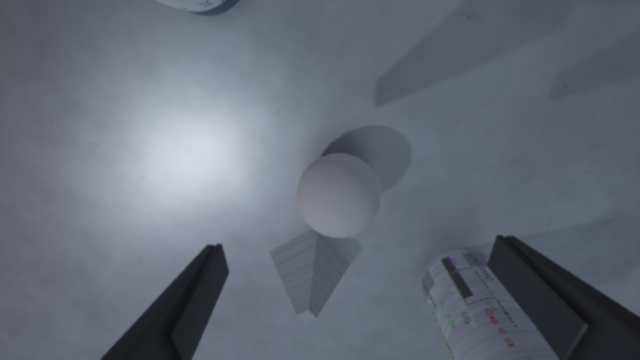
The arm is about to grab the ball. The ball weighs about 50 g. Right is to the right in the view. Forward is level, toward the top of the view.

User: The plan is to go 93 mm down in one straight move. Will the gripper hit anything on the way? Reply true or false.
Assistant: false
